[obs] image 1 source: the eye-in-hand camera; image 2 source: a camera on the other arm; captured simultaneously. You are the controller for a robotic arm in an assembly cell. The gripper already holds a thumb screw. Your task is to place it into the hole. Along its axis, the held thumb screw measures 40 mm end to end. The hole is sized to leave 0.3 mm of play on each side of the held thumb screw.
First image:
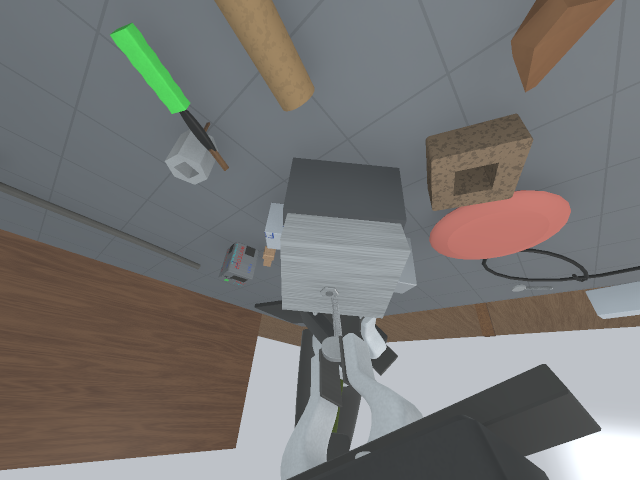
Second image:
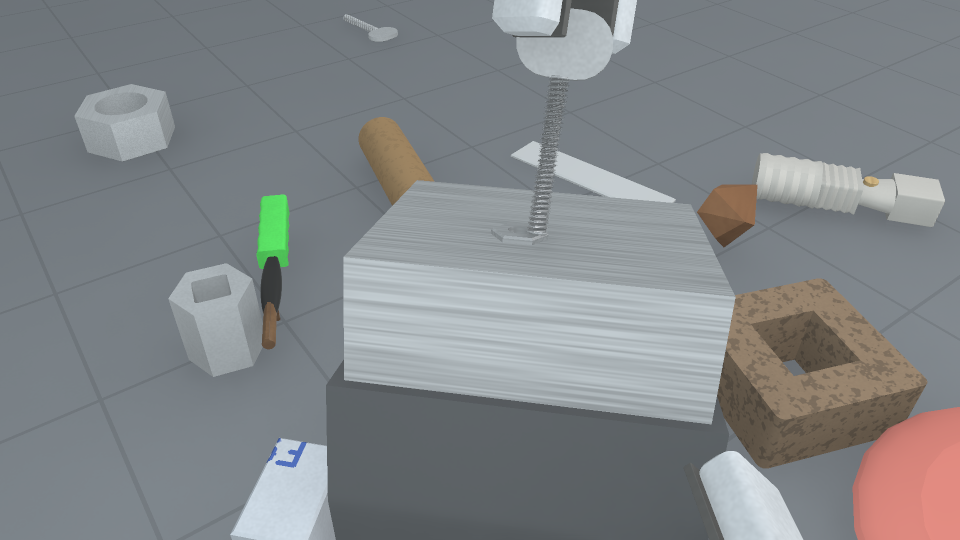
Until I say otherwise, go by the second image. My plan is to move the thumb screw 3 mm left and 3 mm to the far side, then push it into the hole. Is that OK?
No. Tilt the thumb screw's rear end 4° left and 10° to the near side, pivoting on its leading end. Then make that move, and slide it straight in.
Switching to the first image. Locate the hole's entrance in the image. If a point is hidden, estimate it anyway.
(329, 293)
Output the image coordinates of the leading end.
(334, 298)
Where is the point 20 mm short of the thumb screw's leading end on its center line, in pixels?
(337, 325)
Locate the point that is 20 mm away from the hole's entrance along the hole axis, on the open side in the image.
(328, 325)
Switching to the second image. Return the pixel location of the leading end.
(536, 233)
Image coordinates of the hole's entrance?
(520, 230)
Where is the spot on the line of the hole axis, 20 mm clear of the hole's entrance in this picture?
(528, 123)
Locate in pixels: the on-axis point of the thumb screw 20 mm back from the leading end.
(552, 123)
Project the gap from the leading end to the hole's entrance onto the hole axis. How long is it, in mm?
0 mm
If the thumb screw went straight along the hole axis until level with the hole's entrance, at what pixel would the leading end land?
(536, 236)
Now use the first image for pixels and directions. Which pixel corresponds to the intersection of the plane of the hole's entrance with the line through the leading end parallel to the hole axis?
(334, 297)
